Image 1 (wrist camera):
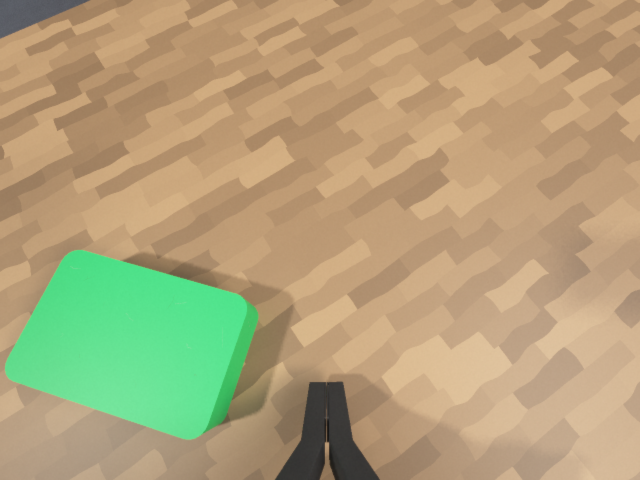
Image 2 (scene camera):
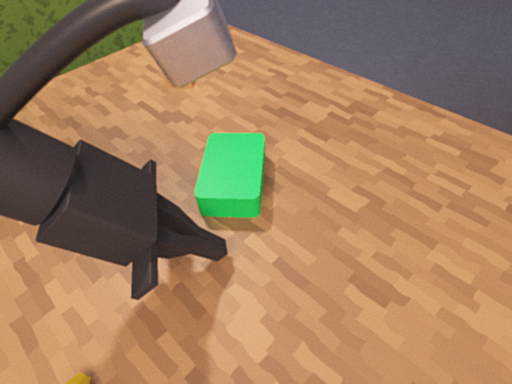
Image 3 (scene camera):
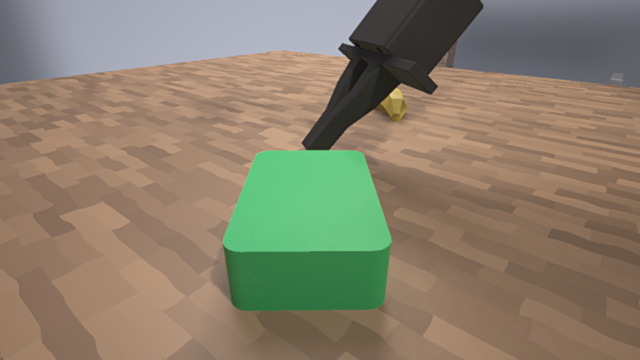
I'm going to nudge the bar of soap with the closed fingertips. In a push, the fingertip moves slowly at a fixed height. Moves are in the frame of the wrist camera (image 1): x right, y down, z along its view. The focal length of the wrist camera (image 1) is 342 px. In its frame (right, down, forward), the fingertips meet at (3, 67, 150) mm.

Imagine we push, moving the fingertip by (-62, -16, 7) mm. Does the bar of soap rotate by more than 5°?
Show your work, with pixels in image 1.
The push goes from (326, 393) to (191, 350).
In image 1, it goes mostly left.
The center of mass is at (144, 338).
The push's line passes through the center of mass.
Pushing left, through the center of mass, slides it with almost no turn.
Answer: No
